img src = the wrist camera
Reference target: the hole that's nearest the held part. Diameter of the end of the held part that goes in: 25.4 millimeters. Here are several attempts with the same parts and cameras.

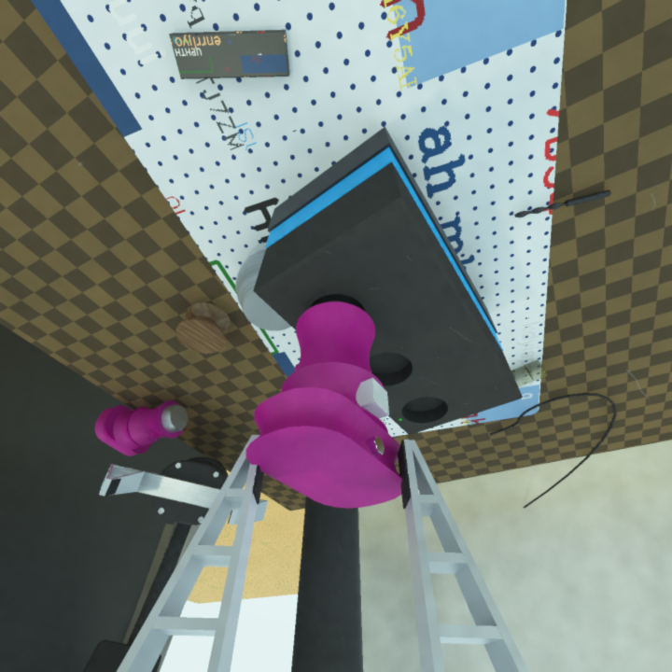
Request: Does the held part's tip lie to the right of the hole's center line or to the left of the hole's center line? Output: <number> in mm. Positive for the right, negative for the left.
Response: 0
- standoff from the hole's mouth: 1 mm

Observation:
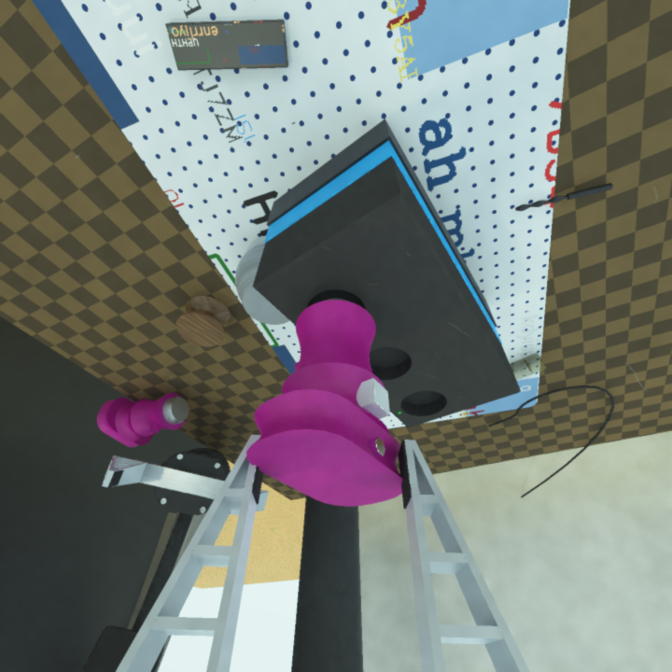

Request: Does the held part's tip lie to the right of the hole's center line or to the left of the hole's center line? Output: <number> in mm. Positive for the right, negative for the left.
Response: 0
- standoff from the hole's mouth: 3 mm
